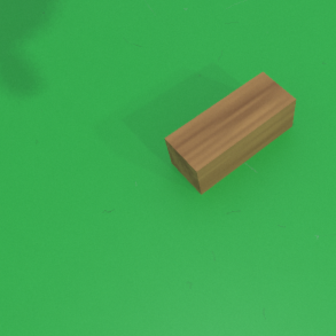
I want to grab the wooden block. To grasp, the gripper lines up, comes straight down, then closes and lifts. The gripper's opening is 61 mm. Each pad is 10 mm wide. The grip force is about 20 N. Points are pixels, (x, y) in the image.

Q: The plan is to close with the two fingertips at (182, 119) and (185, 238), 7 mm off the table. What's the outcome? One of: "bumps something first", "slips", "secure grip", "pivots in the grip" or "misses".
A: slips
